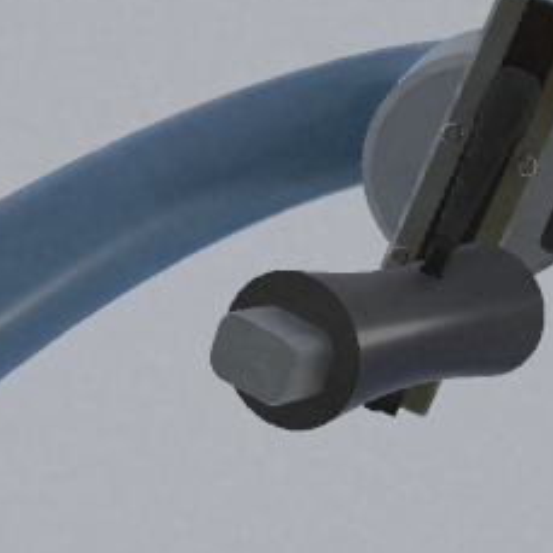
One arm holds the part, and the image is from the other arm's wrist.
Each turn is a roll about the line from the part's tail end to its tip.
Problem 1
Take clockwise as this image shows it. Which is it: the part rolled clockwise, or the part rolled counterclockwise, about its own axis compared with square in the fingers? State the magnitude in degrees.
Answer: Counterclockwise, 6 degrees
